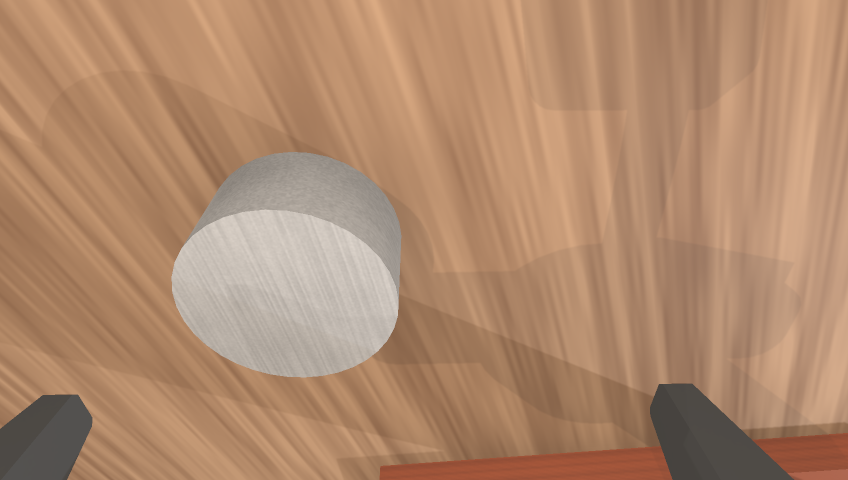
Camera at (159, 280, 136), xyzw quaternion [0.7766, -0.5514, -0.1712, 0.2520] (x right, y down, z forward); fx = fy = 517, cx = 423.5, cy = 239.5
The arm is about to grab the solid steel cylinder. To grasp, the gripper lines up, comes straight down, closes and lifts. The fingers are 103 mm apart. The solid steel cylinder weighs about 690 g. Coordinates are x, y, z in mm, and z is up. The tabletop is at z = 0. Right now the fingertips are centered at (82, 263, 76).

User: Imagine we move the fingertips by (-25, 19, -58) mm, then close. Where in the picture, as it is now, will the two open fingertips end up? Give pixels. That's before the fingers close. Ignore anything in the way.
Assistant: (119, 276) and (473, 270)

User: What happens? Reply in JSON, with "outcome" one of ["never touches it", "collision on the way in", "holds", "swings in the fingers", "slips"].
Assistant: {"outcome": "holds"}
